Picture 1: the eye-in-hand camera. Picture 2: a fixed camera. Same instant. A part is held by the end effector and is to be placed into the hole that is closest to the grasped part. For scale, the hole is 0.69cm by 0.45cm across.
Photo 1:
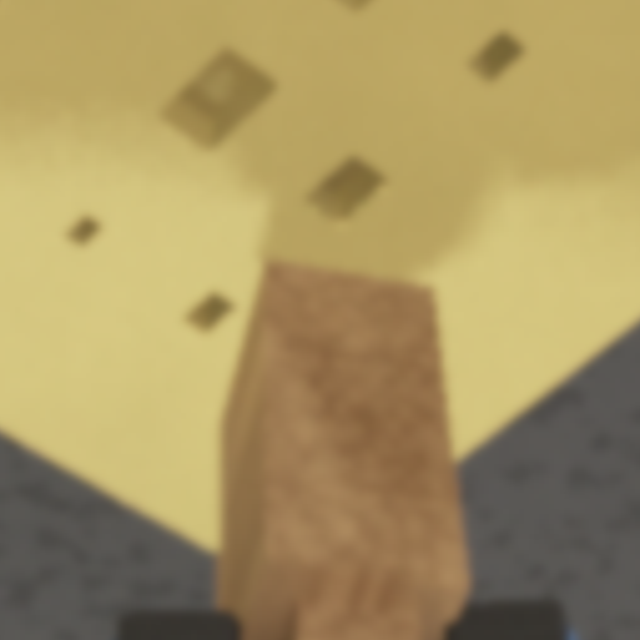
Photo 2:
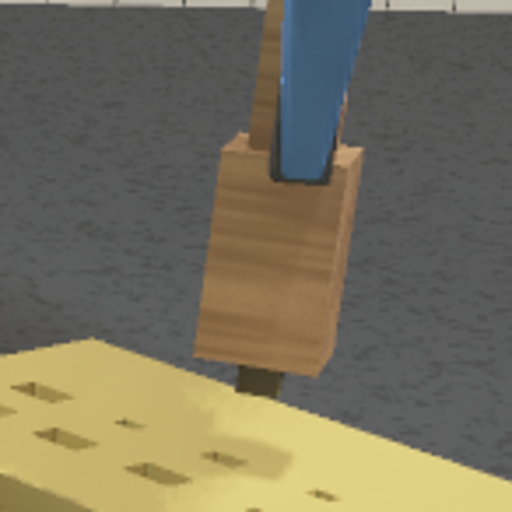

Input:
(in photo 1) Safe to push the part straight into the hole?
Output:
Not yet. Twist the part 28.7° clockwise, as seen from its rear end. Move the part 2.5 mm right and 3.3 mm towards the camera. Then guide it straight in.
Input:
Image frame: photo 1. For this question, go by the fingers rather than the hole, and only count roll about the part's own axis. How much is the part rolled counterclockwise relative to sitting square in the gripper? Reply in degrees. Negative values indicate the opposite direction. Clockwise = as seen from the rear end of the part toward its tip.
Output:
-13.9
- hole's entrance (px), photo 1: (345, 190)
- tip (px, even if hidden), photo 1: (322, 307)
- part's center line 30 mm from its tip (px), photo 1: (333, 572)
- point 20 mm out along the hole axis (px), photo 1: (354, 340)
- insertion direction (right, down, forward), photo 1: [-0.07, -0.61, 0.79]
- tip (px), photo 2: (258, 393)
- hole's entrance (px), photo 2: (223, 459)
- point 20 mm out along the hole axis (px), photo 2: (241, 335)
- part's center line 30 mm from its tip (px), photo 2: (285, 201)
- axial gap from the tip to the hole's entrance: 11.8 mm
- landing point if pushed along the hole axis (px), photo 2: (247, 466)
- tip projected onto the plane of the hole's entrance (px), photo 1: (319, 221)
